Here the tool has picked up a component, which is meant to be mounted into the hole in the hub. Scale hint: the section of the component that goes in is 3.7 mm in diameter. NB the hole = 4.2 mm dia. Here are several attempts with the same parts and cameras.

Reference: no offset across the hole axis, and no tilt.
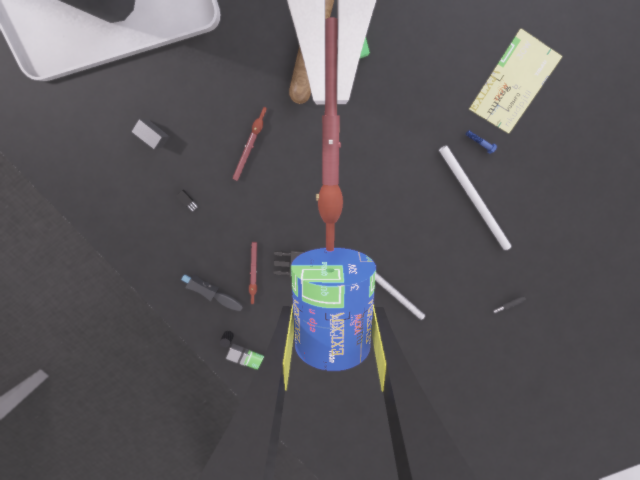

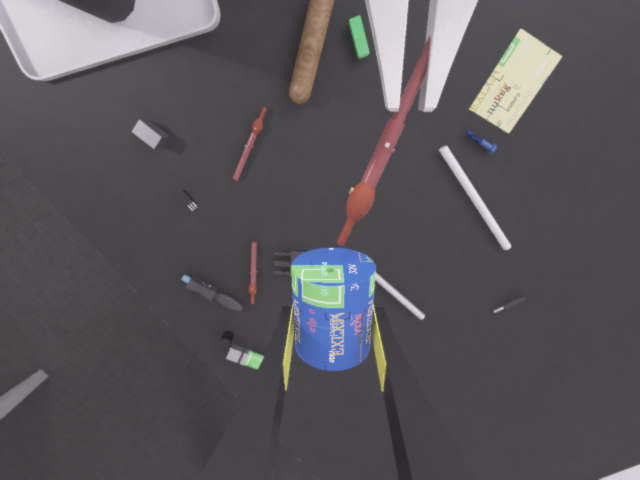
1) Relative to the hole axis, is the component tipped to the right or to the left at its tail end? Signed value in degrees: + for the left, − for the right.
-22

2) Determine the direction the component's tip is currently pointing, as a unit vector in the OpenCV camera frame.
[-0.37, 0.85, 0.37]

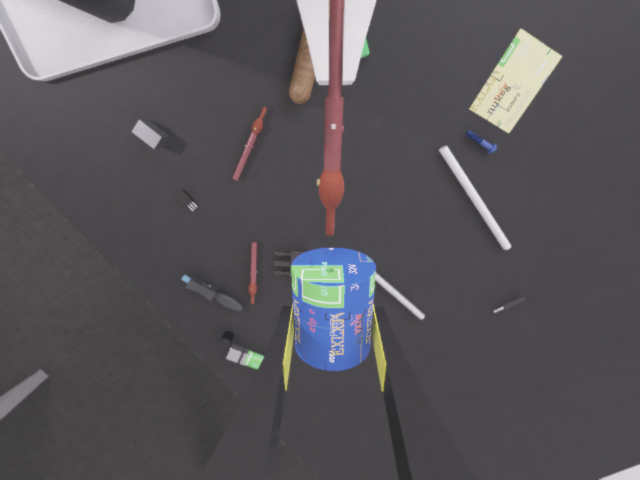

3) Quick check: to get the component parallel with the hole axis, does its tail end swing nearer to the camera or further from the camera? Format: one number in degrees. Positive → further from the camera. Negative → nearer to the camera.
9

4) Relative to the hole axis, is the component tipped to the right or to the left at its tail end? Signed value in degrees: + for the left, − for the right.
-1

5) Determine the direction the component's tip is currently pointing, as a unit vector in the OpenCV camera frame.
[-0.01, 0.86, 0.52]

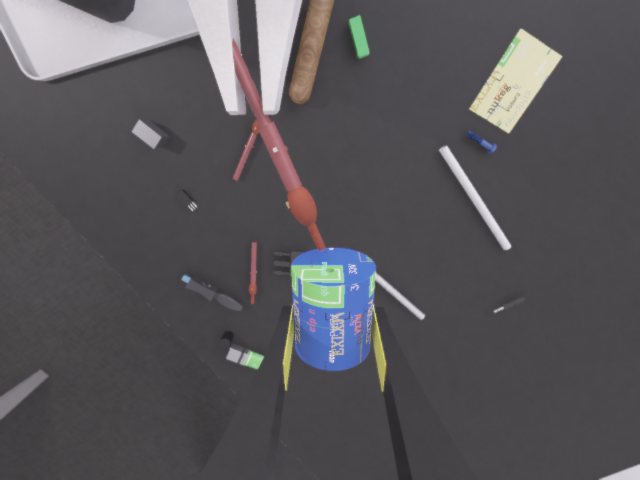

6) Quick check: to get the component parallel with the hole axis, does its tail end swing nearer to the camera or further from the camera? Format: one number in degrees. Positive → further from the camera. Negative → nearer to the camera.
2

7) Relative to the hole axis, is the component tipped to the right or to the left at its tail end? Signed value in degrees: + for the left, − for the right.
22

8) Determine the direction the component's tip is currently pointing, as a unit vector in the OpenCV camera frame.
[0.38, 0.84, 0.38]
